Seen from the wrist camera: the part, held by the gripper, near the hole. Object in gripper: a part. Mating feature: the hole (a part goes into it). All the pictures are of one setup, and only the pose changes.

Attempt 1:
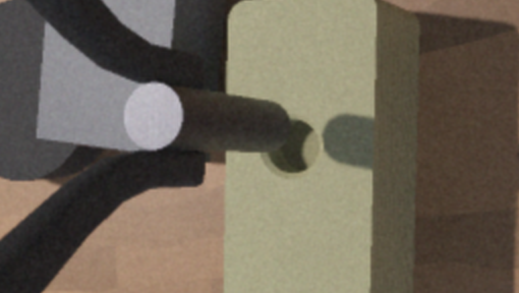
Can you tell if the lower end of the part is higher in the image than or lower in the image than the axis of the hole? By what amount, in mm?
4 mm higher
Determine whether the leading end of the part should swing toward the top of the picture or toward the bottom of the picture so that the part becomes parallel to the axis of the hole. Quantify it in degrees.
2 degrees up
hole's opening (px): (290, 146)
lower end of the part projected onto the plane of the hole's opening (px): (297, 126)

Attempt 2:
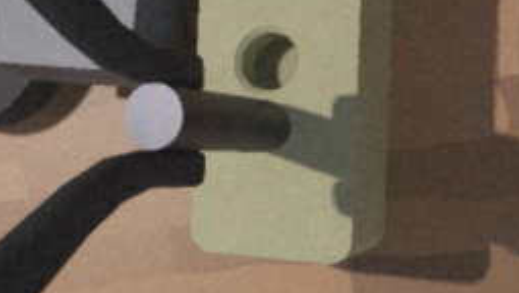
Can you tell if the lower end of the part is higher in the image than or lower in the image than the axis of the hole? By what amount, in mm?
13 mm lower
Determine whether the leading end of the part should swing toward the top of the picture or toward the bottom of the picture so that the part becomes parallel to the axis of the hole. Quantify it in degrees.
2 degrees down
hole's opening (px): (267, 60)
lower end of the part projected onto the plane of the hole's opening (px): (269, 127)

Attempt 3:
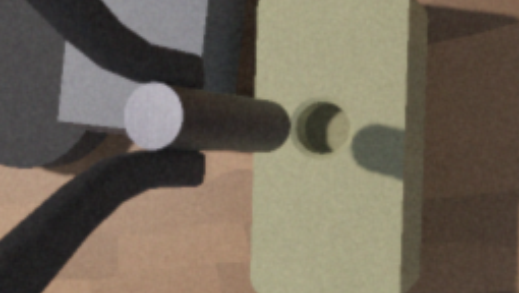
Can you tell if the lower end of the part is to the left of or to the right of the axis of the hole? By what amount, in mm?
5 mm left
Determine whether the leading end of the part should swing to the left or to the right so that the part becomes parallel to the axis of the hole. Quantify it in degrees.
7 degrees left
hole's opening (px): (321, 127)
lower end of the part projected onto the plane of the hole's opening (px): (299, 128)

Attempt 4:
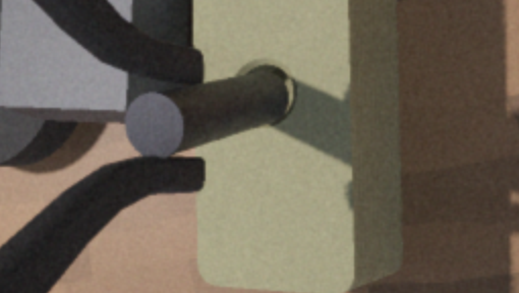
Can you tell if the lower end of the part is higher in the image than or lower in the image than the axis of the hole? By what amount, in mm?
1 mm lower
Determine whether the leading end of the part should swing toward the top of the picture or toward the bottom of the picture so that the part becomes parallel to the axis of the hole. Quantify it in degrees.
9 degrees down
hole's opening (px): (262, 93)
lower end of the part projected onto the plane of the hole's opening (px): (268, 98)

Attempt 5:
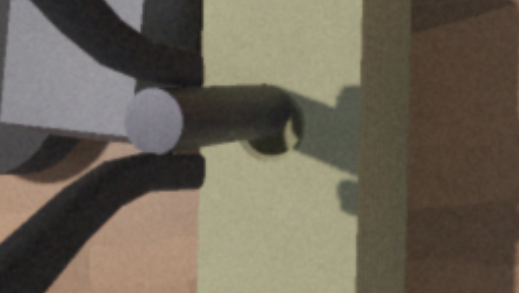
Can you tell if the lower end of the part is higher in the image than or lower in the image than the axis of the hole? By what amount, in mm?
3 mm higher
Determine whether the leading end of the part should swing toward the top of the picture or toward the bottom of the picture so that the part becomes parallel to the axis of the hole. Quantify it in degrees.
5 degrees down
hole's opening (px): (269, 126)
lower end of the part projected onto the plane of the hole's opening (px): (266, 110)

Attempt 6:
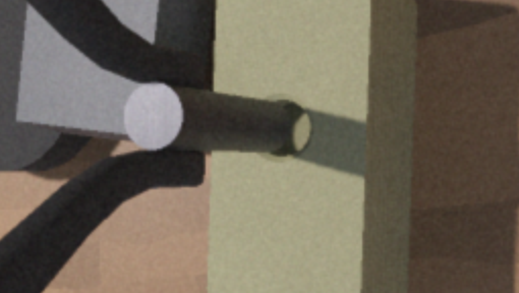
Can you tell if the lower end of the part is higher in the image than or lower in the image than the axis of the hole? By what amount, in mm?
0 mm
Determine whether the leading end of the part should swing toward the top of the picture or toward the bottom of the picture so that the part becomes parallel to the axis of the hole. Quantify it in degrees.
0 degrees
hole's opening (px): (279, 127)
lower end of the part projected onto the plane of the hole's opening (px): (279, 127)

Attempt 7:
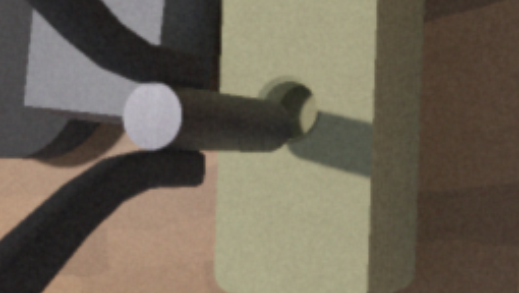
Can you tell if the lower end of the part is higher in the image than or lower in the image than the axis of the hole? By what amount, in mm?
4 mm lower
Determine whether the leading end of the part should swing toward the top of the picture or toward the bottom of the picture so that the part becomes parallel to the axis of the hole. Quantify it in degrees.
0 degrees
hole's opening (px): (286, 109)
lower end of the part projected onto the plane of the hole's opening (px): (283, 128)

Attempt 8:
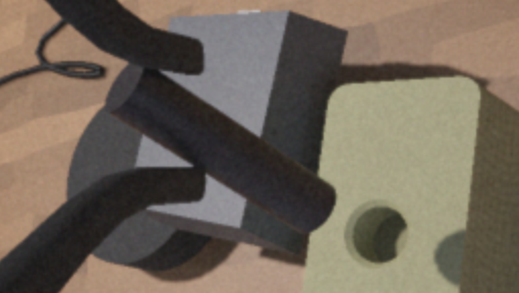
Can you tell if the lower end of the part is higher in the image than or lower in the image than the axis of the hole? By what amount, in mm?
1 mm higher
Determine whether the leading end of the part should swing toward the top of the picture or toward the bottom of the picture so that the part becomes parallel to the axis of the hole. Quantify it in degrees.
12 degrees up
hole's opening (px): (376, 233)
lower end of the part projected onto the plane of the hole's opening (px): (386, 233)
